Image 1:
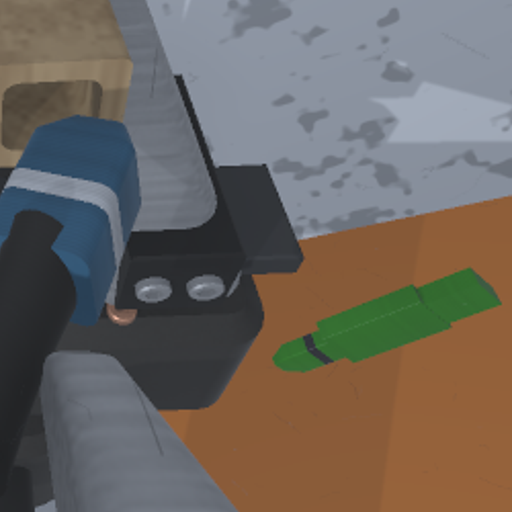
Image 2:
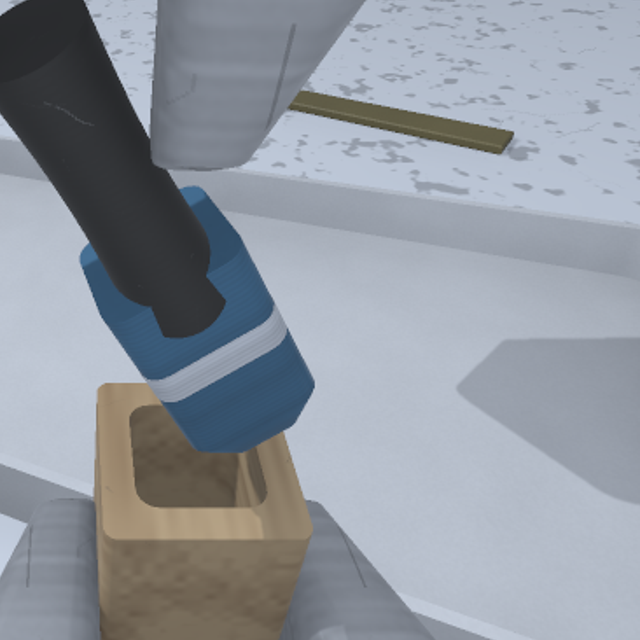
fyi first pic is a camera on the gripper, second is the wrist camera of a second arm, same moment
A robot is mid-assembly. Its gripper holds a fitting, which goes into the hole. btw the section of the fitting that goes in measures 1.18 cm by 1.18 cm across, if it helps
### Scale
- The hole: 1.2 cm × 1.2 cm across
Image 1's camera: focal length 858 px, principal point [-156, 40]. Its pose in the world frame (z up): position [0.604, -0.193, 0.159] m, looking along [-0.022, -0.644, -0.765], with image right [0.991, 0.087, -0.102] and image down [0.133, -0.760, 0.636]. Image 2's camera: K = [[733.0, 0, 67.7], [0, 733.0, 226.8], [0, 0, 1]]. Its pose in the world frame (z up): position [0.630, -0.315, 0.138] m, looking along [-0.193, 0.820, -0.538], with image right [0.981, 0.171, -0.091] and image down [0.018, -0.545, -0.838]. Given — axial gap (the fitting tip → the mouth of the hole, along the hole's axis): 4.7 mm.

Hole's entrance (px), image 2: [194, 452]
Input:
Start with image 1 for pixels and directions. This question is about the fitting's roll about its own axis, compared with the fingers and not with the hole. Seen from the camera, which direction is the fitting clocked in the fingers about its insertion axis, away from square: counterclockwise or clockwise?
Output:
counterclockwise
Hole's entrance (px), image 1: [50, 116]
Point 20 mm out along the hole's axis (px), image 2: [218, 289]
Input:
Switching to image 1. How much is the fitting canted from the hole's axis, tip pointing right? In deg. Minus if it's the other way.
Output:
28
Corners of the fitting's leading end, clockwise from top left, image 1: [69, 113], [126, 122], [131, 163], [75, 153]
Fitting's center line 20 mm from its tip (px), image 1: [42, 268]
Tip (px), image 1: [100, 138]
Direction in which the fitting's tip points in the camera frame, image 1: [0.49, -0.61, 0.63]
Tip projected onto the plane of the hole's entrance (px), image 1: [91, 110]
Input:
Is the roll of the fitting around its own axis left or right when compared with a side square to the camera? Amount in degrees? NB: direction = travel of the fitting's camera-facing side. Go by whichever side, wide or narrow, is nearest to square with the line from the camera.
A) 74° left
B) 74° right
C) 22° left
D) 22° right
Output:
C
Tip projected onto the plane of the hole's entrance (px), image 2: [246, 446]
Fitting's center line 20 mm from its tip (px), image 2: [162, 263]
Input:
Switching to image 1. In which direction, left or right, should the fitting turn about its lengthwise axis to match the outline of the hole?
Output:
Right
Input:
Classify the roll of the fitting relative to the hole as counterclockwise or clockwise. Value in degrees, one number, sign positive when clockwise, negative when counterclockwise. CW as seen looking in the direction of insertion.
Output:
-12
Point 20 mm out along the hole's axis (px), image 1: [82, 250]
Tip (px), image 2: [253, 413]
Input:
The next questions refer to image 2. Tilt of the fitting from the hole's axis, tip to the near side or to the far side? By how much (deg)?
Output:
10° to the far side
